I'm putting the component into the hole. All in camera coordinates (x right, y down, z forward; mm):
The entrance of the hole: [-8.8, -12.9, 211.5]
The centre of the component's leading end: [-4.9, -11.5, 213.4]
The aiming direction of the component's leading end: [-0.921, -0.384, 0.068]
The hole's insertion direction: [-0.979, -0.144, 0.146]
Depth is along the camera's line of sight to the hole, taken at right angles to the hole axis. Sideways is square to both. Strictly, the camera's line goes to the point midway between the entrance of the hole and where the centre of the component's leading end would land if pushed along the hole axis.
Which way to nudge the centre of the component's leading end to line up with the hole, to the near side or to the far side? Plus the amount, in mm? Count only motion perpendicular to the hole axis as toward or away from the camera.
2.4 mm to the near side

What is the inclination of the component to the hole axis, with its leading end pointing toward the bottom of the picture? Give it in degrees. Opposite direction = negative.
-14.4

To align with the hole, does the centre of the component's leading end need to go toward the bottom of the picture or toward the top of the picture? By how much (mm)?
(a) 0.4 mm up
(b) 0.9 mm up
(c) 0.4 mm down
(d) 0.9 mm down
b

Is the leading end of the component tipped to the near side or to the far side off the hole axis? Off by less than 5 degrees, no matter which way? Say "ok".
ok
